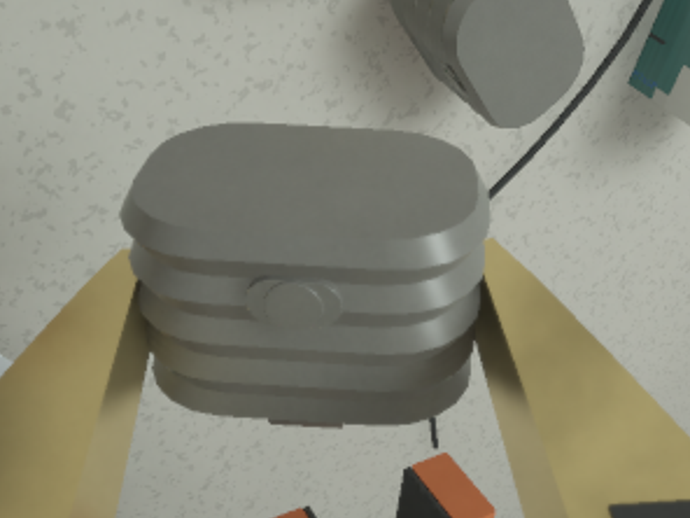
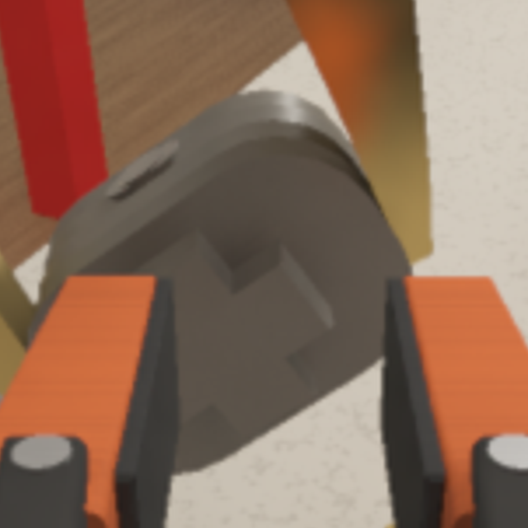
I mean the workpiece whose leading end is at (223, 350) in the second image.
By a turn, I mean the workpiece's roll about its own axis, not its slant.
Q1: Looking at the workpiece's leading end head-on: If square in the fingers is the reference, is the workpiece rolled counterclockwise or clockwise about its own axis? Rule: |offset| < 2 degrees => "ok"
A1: counterclockwise
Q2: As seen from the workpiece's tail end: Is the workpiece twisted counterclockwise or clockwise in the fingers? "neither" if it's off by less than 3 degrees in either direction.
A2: clockwise
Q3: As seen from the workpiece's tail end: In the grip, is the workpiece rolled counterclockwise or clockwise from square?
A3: clockwise
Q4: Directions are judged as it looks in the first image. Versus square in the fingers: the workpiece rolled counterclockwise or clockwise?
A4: clockwise
